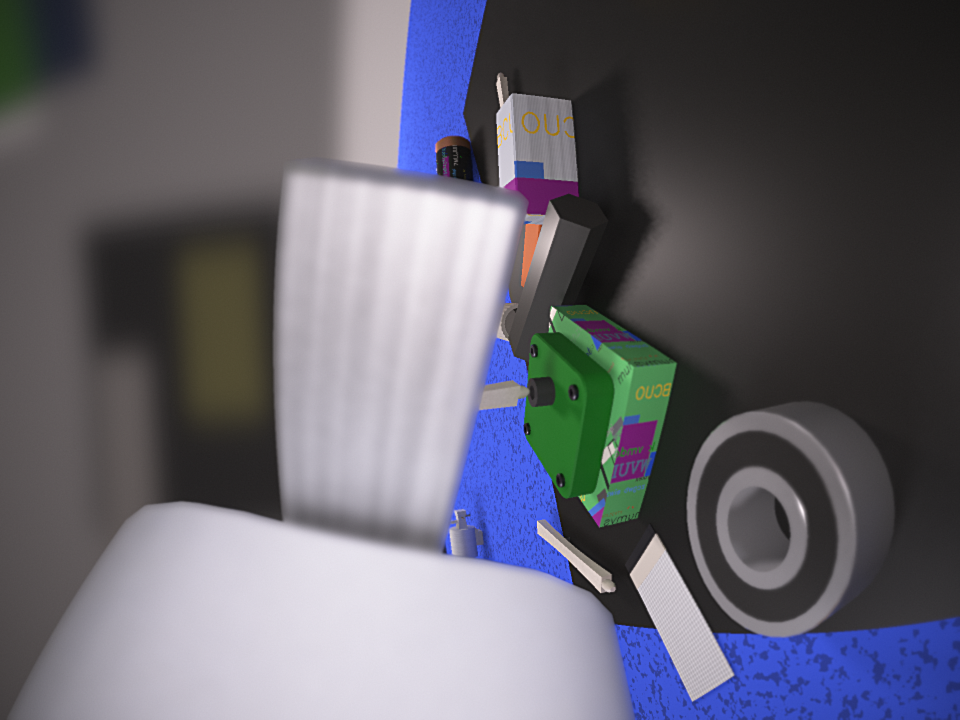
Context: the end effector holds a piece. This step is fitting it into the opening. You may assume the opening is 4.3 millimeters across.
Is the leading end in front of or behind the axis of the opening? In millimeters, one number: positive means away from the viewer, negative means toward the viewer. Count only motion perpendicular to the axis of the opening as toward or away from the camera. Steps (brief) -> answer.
Leading end at [527, 391], opening at [532, 392]
Gap along the axis ≈ 1.8 mm
Pushed straight in, it lands at [533, 390]
Its miss has a component of 1.2 px toward the viewer
Scale that way ≈ 1.17 px/mm
Offset = 1.2 / 1.17 = 1.0 mm
Answer: -1.0
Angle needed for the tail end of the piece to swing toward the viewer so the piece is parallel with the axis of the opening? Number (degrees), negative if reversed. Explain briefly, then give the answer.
If it were straight, the piece would be seen about 71° from end-on
It's seen about 52° from end-on
Its tail end leans 71 - 52 = 19° toward the viewer, so its leading end points away from the viewer
Answer: -19
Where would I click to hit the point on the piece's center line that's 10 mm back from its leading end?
[499, 395]
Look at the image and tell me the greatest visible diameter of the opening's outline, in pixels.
14 px
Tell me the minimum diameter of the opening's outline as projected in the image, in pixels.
5 px
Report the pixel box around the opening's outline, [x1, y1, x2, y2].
[529, 385, 534, 399]
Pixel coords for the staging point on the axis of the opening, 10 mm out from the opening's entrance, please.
[499, 395]
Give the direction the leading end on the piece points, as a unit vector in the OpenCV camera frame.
[0.85, -0.06, 0.53]
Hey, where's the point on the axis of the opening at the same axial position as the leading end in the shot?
[526, 393]
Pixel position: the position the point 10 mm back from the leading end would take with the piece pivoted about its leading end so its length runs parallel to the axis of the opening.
[494, 394]
